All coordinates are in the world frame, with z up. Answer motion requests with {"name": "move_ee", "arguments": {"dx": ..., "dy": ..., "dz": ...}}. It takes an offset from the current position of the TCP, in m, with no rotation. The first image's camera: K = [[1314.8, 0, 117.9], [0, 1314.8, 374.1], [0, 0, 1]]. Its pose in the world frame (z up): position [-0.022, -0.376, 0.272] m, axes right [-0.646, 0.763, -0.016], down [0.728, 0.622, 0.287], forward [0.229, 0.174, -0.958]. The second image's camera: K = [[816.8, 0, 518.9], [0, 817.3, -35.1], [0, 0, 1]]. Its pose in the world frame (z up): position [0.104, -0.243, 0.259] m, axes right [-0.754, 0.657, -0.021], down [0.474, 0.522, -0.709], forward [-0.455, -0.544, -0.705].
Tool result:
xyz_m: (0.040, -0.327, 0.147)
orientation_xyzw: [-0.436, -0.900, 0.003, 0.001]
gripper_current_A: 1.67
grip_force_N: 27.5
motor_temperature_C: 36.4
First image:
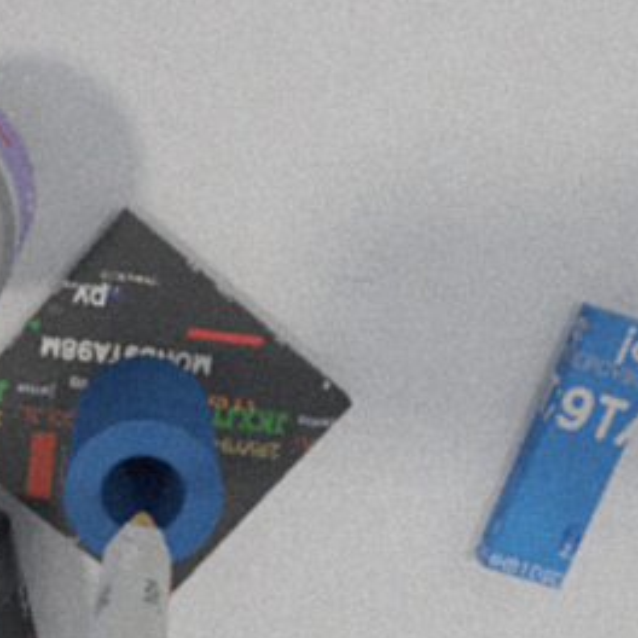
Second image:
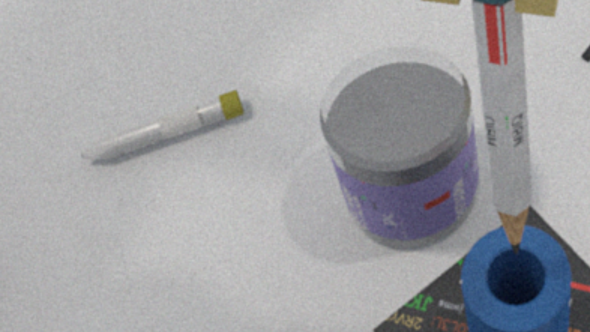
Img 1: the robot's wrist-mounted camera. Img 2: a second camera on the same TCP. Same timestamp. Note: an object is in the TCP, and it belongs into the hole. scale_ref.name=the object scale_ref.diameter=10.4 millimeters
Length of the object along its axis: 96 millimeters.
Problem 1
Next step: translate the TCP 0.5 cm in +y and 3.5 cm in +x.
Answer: {"name": "move_ee", "arguments": {"dx": 0.035, "dy": 0.005, "dz": 0.000}}
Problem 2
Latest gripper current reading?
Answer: 1.67 A
